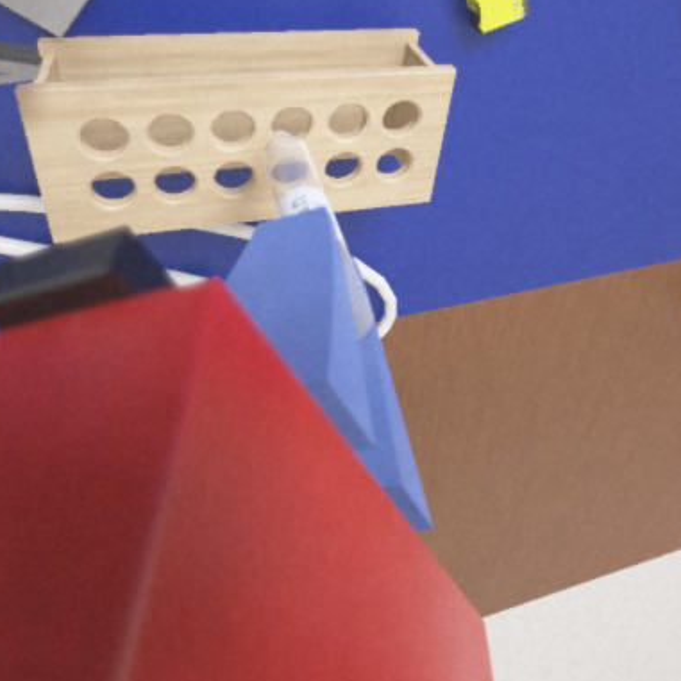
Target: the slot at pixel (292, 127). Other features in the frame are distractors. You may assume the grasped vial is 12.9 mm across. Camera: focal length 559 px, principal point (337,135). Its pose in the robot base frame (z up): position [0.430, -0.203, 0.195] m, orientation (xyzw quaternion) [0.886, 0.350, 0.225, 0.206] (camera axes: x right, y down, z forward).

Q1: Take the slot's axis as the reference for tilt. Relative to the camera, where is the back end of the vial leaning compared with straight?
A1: Toward the camera

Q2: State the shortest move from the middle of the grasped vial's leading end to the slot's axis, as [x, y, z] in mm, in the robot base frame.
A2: [7.3, 1.3, 0.0]

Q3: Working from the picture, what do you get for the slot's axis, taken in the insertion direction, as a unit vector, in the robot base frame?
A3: [0.00, 0.00, -1.00]

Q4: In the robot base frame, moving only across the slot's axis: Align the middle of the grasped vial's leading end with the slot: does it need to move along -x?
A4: No

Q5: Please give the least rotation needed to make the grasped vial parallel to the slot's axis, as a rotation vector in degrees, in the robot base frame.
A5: [1, 2, 0]

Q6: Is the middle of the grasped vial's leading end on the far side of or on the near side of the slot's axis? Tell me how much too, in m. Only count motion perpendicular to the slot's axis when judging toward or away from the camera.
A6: Near side, 0.0057 m

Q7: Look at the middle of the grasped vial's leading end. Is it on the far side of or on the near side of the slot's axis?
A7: Near side
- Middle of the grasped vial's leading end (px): (278,134)
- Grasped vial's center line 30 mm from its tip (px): (296,189)
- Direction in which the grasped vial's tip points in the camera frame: [-0.25, -0.49, 0.84]
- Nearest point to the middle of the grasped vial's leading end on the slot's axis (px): (298,143)
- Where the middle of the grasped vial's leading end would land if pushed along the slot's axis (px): (273,118)
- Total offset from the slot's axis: 0.0074 m
